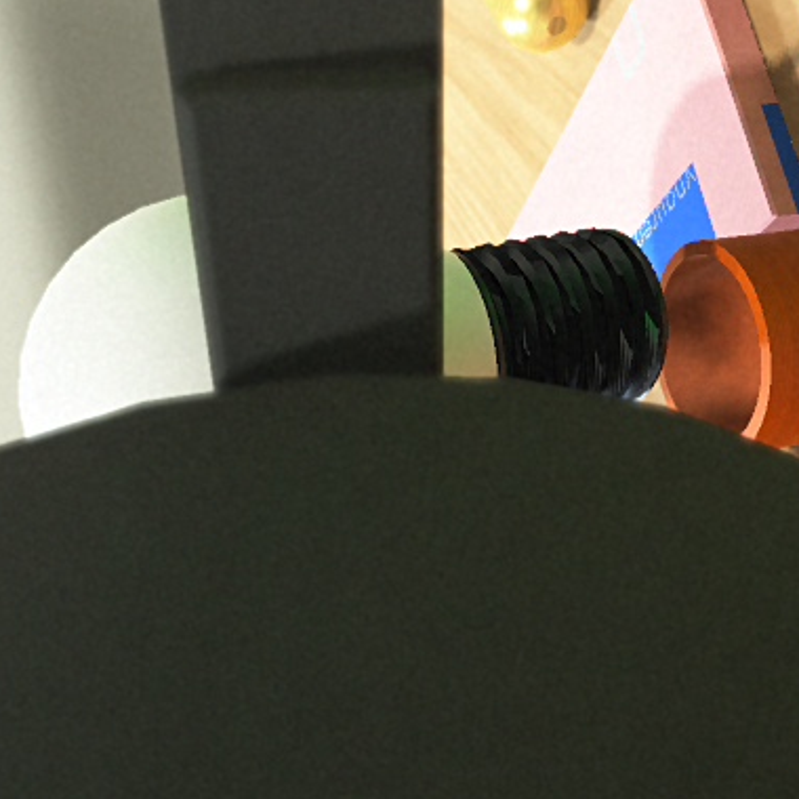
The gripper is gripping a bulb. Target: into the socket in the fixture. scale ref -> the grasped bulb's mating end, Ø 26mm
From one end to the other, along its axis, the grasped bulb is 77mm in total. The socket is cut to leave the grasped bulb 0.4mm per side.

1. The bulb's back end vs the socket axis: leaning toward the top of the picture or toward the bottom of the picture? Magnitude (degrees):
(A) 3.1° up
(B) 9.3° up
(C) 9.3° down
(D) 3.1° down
D

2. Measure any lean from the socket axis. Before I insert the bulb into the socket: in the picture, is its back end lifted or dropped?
Dropped

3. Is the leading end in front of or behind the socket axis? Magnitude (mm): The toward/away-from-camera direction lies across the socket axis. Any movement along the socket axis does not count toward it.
5.8 mm behind

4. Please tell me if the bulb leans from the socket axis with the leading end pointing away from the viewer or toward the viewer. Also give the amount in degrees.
8.1° away

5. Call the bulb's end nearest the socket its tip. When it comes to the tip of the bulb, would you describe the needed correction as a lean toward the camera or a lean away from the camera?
Toward
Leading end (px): (617,315)
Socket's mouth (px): (704,350)
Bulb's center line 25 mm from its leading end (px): (459,345)
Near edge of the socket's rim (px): (760,345)
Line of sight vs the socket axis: 59.8°
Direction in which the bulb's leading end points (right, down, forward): [0.90, -0.20, 0.39]
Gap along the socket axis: 9.9 mm
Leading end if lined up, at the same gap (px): (641,359)
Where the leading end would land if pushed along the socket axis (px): (678,307)
